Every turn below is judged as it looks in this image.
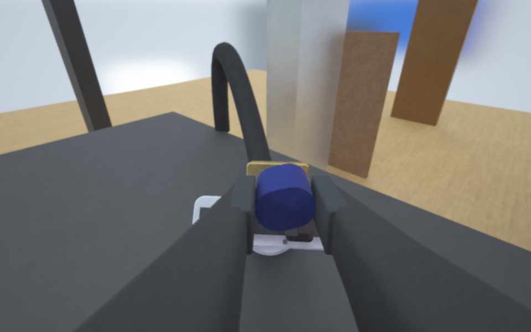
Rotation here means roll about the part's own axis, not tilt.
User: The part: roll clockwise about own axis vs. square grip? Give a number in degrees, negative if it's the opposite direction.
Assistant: -15

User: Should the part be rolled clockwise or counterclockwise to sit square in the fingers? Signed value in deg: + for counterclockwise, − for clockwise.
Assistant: -15
